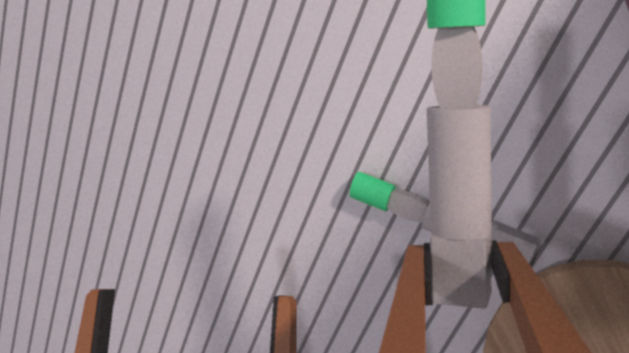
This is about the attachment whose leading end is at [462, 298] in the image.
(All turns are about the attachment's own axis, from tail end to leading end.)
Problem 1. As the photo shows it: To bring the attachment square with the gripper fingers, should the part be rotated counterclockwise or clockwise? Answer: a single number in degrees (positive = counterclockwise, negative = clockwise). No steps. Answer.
16.0
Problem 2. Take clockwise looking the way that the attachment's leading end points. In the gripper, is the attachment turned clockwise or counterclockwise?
clockwise
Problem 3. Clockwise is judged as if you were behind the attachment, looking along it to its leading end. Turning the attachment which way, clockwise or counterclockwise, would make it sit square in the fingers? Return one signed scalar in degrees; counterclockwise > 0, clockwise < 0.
16.0
